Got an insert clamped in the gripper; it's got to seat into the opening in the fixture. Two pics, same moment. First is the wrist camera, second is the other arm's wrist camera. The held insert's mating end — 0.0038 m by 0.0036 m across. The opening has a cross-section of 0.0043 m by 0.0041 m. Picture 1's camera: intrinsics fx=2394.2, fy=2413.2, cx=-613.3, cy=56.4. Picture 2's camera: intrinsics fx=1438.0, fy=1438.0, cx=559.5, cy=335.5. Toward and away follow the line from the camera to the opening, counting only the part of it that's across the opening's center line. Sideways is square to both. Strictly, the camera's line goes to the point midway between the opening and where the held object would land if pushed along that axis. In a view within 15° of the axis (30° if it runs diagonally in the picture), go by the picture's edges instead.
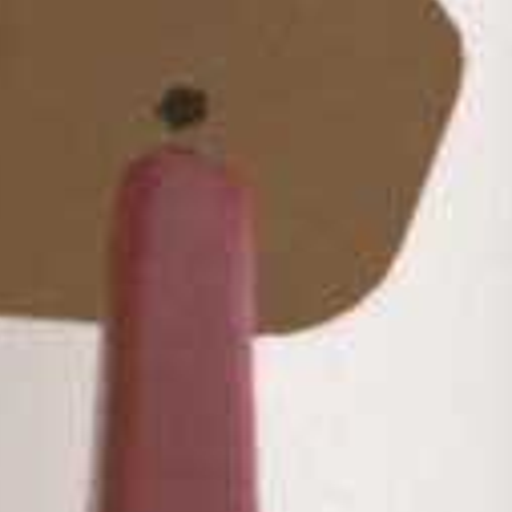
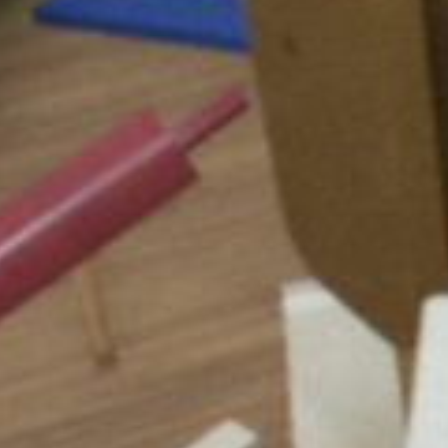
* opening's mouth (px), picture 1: [182, 108]
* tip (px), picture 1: [177, 165]
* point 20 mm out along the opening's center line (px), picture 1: [266, 261]
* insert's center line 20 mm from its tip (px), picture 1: [174, 293]
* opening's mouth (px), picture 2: [291, 51]
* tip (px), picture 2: [241, 93]
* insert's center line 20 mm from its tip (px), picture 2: [99, 192]
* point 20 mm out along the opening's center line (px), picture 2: [138, 110]
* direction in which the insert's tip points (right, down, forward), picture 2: [0.78, -0.60, 0.19]
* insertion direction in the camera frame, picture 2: [0.78, -0.42, 0.46]
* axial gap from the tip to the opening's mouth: 7.5 mm
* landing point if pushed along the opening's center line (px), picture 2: [297, 71]
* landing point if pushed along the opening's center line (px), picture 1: [149, 111]

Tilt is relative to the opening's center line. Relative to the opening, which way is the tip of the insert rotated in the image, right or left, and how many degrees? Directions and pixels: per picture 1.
Right, 11 degrees

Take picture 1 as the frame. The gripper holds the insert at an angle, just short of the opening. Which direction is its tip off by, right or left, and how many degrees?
Right, 11 degrees

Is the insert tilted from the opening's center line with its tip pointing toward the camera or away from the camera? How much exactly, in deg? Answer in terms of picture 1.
away, 15°

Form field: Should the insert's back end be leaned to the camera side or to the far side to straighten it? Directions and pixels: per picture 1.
The back end should be leaned 15° to the far side.

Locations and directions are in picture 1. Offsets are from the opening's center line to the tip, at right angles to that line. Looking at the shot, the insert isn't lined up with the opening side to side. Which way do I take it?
Right

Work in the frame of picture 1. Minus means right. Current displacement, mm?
2.2 mm

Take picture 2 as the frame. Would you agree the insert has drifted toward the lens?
No

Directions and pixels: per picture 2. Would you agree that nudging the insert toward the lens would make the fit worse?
No

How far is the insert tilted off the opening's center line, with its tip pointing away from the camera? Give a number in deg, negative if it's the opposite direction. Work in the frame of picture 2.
-13

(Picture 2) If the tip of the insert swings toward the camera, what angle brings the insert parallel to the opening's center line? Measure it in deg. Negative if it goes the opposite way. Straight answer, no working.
-13
